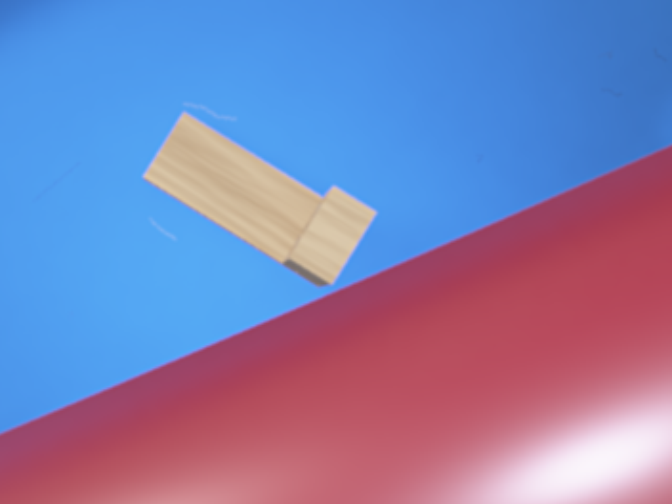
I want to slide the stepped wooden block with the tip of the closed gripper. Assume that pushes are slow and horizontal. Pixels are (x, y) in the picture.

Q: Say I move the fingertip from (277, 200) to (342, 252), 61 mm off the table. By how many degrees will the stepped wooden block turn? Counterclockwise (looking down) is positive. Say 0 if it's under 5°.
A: 0
